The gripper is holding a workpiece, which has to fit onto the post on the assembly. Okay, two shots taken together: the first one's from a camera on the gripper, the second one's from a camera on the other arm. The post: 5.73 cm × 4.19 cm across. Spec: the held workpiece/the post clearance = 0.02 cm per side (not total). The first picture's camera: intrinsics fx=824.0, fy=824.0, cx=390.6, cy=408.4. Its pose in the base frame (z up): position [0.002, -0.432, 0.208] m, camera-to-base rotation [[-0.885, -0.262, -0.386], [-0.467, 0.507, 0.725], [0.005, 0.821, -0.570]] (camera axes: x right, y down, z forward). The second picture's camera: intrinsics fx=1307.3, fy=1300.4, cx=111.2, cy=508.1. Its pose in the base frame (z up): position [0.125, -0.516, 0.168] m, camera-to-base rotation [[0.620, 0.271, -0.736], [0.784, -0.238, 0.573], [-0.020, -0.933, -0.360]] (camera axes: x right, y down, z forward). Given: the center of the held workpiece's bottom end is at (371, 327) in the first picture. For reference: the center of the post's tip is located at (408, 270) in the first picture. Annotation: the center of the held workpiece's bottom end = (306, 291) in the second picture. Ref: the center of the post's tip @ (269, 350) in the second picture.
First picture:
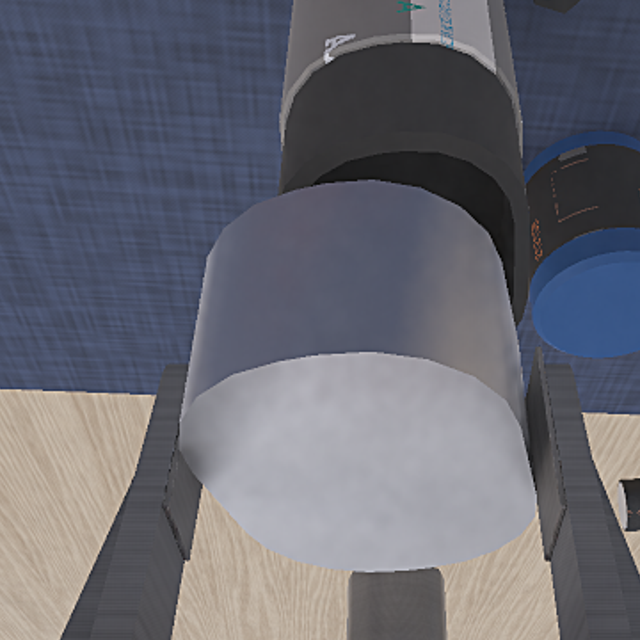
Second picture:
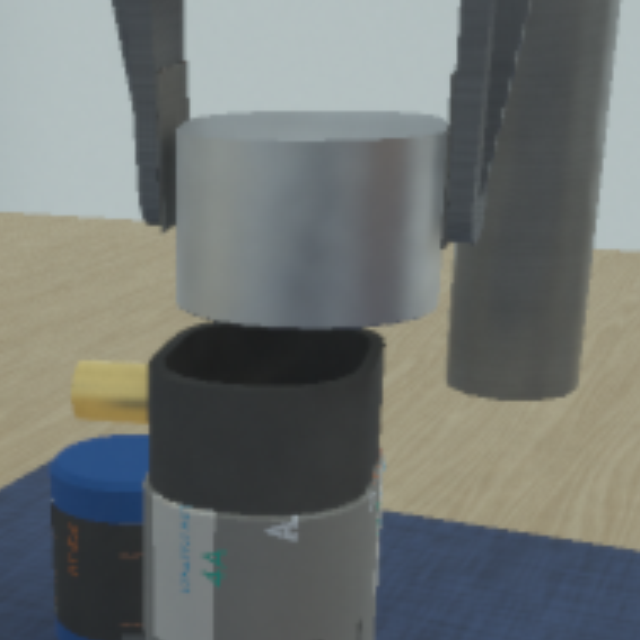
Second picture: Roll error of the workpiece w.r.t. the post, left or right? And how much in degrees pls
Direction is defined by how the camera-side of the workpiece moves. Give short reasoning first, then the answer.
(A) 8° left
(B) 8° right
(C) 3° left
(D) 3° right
Across its leading end, its midline runs from (182, 289) to (434, 292)
Matched to the post, that would run from (185, 286) to (434, 296)
So it's rolled about 8° right
Final answer: B
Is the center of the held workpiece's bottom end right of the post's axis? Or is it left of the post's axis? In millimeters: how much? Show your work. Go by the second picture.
Leading end at (306, 291), post at (269, 350)
Gap along the axis ≈ 11.7 mm
Pushed straight on, it lands at (304, 351)
Its miss has a component of 35.0 px right
Scale that way ≈ 5.25 px/mm
Offset = 35.0 / 5.25 = 6.7 mm
Final answer: Right, 6.7 mm
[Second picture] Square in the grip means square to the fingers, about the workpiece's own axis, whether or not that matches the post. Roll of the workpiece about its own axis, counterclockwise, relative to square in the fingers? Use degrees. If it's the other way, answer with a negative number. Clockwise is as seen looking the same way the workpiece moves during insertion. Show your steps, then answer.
Across its leading end, its midline runs from (182, 289) to (434, 292)
Square in the fingers, that would run from (189, 283) to (432, 299)
So it's rolled about 14° counterclockwise
Final answer: 14
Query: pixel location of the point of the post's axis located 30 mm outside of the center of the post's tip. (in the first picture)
(411, 410)
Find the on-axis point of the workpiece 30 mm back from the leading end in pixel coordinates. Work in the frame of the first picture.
(369, 482)
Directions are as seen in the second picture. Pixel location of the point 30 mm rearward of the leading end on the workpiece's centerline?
(312, 126)
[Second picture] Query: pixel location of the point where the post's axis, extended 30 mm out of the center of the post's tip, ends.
(273, 192)
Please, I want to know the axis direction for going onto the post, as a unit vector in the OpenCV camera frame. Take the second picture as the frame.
[0.02, 0.93, 0.36]
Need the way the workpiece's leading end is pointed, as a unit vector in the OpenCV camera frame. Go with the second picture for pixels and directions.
[0.02, 0.93, 0.36]
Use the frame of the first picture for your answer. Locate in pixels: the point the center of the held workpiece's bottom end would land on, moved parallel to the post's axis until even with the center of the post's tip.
(371, 276)
